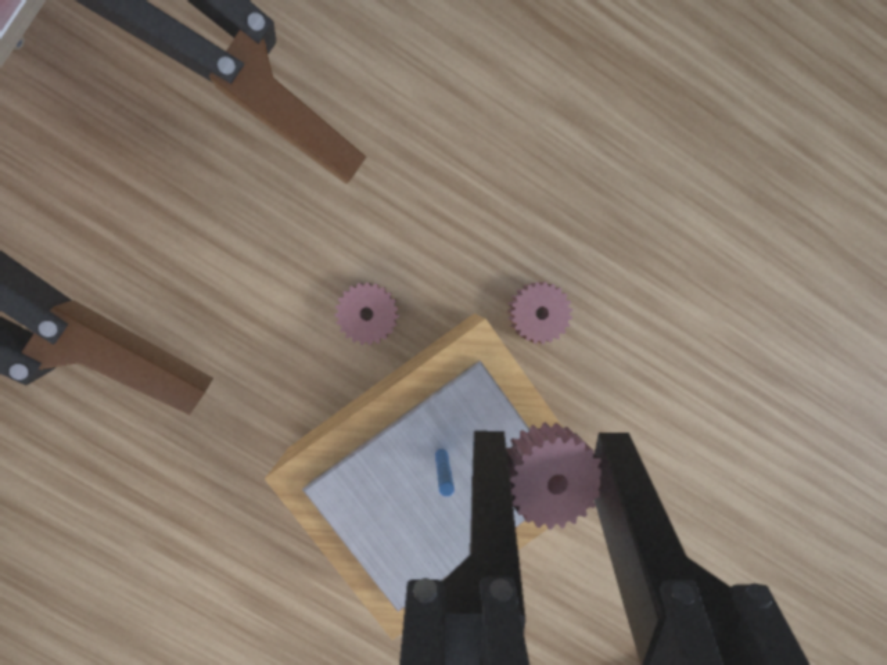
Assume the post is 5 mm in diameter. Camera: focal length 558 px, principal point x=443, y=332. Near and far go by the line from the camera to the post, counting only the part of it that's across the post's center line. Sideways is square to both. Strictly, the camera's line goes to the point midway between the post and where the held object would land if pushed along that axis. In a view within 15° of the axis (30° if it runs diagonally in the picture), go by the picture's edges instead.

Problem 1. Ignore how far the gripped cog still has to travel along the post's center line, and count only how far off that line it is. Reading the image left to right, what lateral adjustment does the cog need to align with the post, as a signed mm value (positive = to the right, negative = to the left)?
-29.5 mm
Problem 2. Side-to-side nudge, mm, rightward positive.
-29.5 mm
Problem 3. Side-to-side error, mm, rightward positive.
29.5 mm
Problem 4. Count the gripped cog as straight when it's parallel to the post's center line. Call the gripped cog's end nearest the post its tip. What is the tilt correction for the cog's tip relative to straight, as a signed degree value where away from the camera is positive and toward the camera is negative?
+8°
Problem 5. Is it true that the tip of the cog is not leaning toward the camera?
No
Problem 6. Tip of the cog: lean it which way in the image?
Right
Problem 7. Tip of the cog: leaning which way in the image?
Left
